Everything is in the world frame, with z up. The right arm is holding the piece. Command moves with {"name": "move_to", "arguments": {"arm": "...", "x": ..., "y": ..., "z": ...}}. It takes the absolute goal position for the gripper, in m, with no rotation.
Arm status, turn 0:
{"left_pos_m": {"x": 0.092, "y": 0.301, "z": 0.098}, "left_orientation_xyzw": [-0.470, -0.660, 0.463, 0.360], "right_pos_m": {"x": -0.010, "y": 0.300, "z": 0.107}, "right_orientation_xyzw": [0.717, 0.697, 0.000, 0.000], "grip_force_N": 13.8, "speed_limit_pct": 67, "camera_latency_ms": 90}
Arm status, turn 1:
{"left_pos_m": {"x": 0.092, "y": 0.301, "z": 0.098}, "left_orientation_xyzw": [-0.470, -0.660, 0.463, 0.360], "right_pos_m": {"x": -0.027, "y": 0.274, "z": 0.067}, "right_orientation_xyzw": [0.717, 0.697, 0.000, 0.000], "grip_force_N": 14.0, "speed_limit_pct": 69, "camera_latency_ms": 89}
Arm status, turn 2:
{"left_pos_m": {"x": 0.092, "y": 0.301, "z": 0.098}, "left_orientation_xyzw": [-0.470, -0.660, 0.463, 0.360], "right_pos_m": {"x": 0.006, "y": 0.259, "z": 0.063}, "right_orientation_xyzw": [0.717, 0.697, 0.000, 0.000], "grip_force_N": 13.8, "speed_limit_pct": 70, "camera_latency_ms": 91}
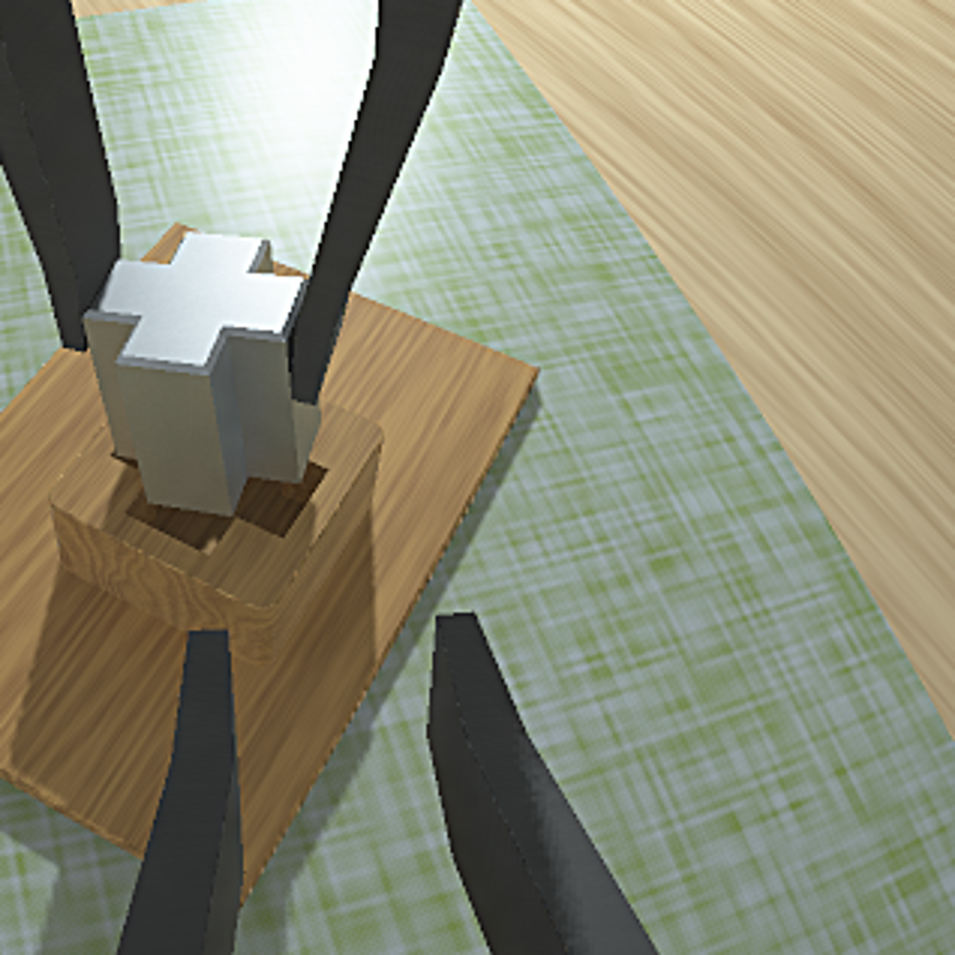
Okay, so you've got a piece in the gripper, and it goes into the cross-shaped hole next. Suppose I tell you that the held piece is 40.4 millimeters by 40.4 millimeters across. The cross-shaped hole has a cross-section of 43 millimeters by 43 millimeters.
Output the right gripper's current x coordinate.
0.006
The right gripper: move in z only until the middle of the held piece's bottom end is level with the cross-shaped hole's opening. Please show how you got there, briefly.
Now at {"x": 0.006, "y": 0.259, "z": 0.063}
Move by {"x": 0.000, "y": 0.000, "z": -0.005}
x: 0.006 + 0.000 = 0.006
y: 0.259 + 0.000 = 0.259
z: 0.063 - 0.005 = 0.058
So: {"name": "move_to", "arguments": {"arm": "right", "x": 0.006, "y": 0.259, "z": 0.058}}
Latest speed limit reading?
70%
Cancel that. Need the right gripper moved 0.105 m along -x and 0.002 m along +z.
{"name": "move_to", "arguments": {"arm": "right", "x": -0.099, "y": 0.259, "z": 0.065}}
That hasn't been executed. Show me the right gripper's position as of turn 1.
{"x": -0.027, "y": 0.274, "z": 0.067}
